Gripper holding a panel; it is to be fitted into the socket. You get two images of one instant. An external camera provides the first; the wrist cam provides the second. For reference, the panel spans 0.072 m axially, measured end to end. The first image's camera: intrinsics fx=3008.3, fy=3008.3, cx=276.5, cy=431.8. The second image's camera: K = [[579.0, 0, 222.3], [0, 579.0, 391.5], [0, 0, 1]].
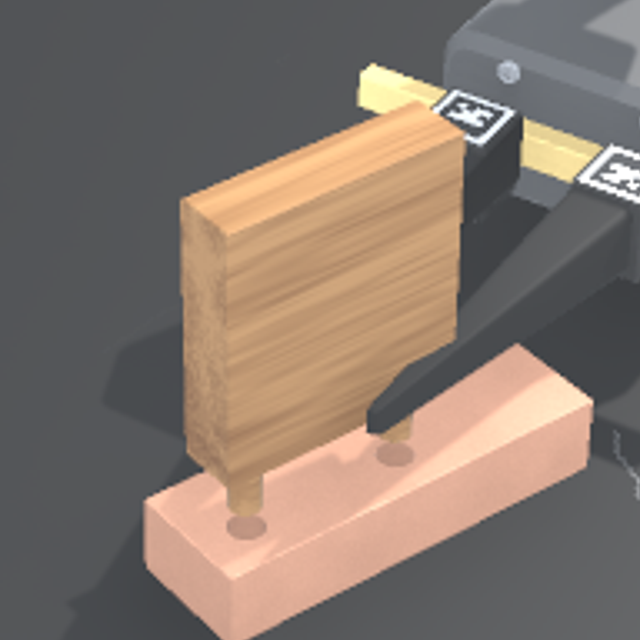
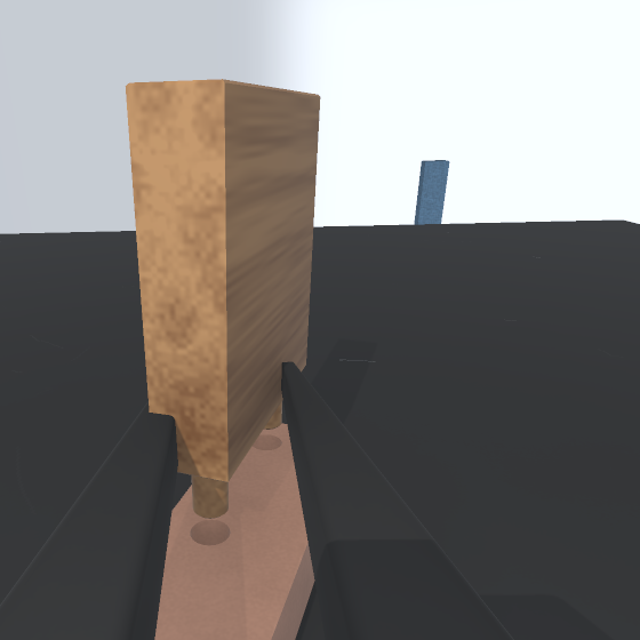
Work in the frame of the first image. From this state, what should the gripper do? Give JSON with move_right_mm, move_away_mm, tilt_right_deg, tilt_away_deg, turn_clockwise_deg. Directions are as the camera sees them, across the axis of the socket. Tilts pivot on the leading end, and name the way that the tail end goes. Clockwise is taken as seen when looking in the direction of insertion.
{"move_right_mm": 0.3, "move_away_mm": 0.0, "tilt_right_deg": 0, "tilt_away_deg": 0, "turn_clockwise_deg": 0}
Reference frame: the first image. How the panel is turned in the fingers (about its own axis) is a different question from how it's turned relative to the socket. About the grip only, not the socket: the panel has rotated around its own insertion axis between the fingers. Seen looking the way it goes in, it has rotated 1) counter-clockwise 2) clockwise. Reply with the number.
2
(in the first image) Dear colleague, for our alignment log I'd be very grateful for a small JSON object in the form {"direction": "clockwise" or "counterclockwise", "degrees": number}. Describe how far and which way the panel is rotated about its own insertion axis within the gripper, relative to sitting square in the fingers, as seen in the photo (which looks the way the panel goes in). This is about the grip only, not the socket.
{"direction": "clockwise", "degrees": 21}
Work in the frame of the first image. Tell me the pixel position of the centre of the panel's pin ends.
(320, 469)
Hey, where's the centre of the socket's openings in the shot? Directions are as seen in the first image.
(321, 490)
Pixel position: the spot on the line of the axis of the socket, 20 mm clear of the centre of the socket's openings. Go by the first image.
(323, 411)
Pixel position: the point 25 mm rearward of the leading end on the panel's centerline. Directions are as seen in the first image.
(322, 369)
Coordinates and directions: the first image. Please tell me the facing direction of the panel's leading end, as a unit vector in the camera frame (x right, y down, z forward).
[0.00, 0.77, 0.64]
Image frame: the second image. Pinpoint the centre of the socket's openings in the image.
(241, 481)
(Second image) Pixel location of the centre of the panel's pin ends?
(242, 461)
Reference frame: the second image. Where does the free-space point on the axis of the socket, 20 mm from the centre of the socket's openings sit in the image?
(240, 401)
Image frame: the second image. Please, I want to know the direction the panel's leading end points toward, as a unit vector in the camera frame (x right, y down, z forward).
[0.01, 0.91, 0.42]
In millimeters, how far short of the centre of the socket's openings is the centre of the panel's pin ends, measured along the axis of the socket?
5.2 mm
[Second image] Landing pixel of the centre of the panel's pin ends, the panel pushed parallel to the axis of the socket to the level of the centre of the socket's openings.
(242, 481)
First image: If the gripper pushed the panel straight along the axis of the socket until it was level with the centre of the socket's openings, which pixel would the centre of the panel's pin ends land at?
(320, 490)
